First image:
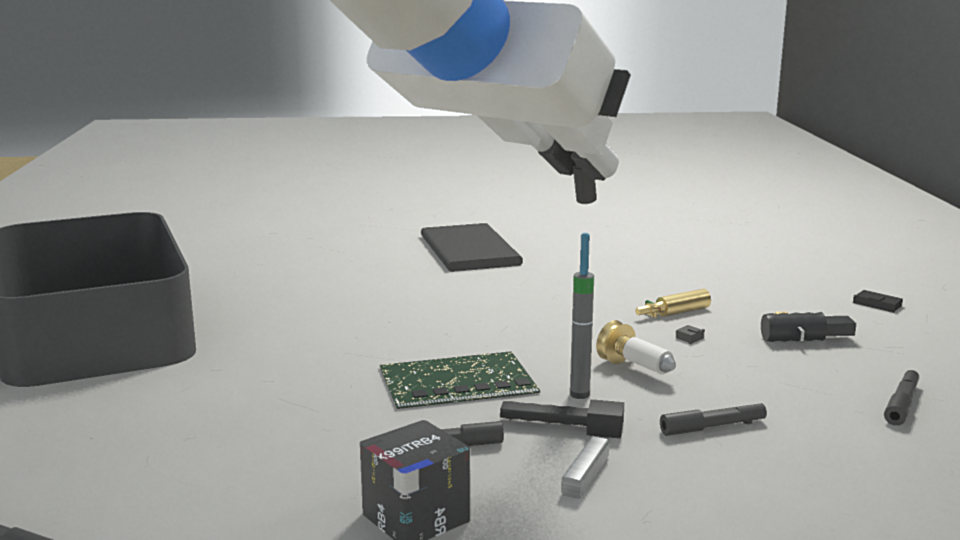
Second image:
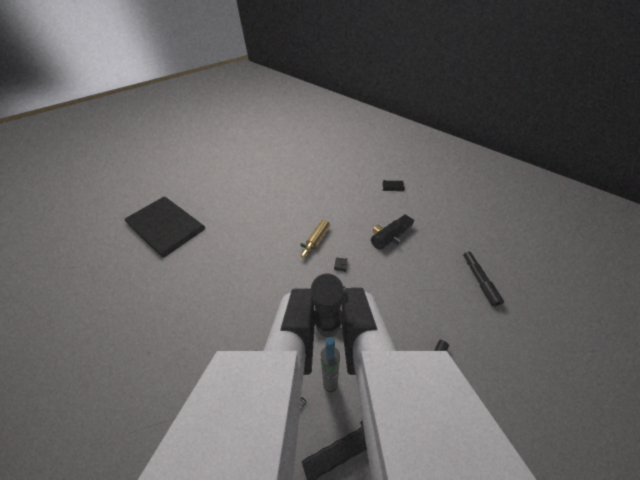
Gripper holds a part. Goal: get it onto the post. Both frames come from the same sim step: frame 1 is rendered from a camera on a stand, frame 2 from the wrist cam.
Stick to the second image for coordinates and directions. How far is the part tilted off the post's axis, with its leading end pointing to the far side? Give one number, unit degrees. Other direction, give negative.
14
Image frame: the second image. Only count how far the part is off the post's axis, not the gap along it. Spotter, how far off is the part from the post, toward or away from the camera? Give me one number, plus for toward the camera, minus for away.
-2 mm
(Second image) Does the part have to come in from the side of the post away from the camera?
Yes
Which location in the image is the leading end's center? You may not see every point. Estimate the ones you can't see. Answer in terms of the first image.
(586, 199)
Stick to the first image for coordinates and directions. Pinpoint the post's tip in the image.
(585, 233)
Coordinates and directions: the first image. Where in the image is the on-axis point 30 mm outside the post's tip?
(587, 186)
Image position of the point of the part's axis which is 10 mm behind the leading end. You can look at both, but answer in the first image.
(585, 185)
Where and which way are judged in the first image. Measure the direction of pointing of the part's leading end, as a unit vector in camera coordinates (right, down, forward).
[0.14, 0.86, 0.49]
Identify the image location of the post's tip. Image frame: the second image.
(330, 341)
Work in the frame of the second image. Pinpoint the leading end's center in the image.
(328, 324)
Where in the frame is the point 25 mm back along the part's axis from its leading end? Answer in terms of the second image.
(328, 315)
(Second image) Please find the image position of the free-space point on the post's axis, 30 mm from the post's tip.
(329, 320)
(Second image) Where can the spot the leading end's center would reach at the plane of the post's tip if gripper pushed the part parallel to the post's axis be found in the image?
(328, 338)
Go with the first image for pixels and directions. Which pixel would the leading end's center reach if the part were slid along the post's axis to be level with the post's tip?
(585, 232)
